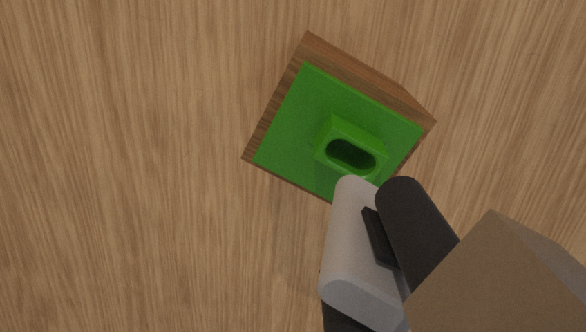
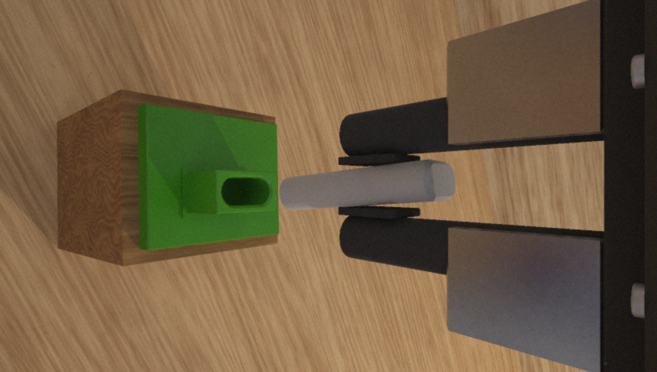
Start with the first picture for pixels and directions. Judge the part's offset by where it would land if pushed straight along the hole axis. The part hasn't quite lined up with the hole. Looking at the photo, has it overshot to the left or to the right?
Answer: It has overshot to the right.

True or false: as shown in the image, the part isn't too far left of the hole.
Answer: True

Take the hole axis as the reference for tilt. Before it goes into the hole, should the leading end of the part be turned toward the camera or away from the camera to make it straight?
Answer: toward

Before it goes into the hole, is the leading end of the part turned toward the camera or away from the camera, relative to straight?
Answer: away

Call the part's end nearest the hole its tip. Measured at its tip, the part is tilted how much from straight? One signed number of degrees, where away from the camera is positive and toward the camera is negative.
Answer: +2°

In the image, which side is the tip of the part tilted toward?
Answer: Right
